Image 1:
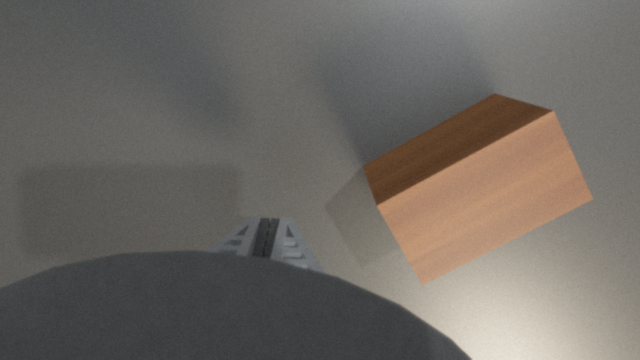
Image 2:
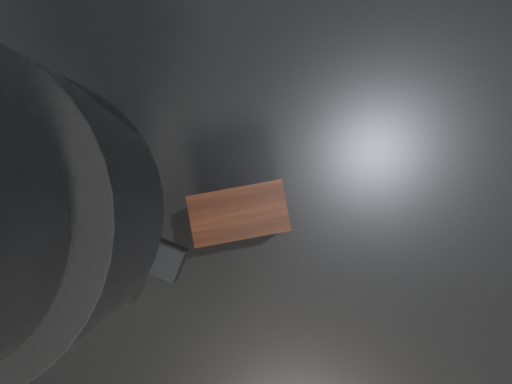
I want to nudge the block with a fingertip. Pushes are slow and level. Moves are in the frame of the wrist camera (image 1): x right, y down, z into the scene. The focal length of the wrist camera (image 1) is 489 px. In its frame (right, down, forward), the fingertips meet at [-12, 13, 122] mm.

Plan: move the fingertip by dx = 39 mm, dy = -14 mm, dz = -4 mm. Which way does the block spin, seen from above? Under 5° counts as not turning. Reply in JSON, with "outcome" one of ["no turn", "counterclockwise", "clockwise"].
{"outcome": "clockwise"}

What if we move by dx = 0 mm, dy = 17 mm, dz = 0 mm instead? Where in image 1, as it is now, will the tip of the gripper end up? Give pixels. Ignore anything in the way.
[270, 302]

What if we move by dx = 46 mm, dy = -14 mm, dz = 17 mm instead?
[436, 177]
